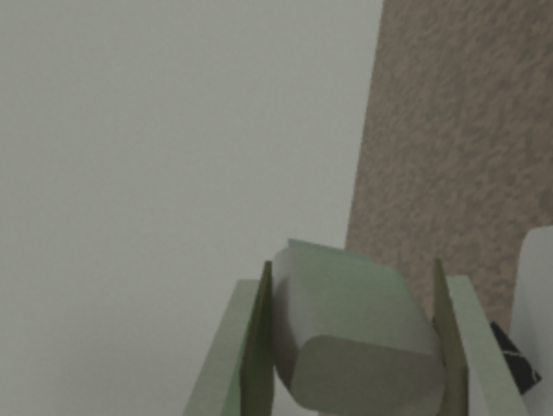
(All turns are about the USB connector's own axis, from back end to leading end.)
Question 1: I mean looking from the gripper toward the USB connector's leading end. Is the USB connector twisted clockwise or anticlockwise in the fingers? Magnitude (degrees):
Clockwise, 15°
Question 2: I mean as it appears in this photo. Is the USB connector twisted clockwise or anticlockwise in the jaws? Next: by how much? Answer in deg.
Clockwise, 15°
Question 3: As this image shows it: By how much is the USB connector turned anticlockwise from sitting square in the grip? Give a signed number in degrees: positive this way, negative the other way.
-15
